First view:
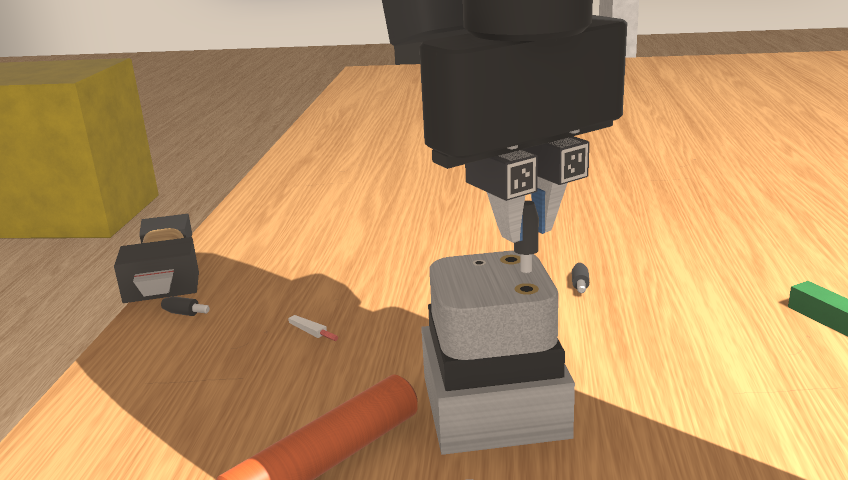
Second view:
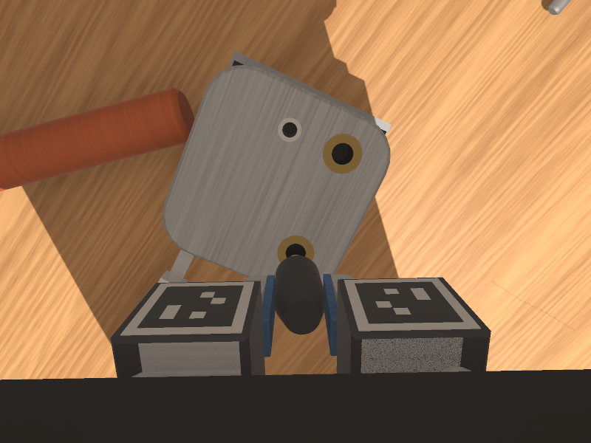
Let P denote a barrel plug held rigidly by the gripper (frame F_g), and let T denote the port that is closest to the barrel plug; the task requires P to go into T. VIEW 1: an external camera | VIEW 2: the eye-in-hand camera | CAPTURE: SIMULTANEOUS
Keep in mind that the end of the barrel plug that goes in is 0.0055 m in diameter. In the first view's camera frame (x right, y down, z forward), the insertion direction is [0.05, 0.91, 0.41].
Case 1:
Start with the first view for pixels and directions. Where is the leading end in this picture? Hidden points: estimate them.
(526, 272)
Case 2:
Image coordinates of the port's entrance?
(526, 288)
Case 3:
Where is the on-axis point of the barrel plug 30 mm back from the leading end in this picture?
(526, 211)
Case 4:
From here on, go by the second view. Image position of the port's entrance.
(295, 253)
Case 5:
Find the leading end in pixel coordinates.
(295, 263)
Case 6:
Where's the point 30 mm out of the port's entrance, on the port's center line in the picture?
(295, 297)
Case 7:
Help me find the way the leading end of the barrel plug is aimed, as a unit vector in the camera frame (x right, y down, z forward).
[-0.04, -0.22, 0.98]
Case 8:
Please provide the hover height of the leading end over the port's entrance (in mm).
8.8 mm
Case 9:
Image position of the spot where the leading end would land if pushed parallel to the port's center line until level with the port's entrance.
(295, 252)
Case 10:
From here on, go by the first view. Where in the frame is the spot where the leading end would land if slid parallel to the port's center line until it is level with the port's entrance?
(526, 288)
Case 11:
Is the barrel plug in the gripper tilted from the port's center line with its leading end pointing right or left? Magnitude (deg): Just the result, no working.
0°
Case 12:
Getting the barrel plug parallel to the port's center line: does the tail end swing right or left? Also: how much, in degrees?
0°
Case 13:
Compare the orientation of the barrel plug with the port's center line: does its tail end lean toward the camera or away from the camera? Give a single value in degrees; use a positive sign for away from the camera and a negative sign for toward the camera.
4
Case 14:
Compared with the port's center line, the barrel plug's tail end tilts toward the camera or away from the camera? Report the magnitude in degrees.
Away, 4°
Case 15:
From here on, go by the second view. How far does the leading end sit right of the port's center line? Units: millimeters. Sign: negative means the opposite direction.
0.0
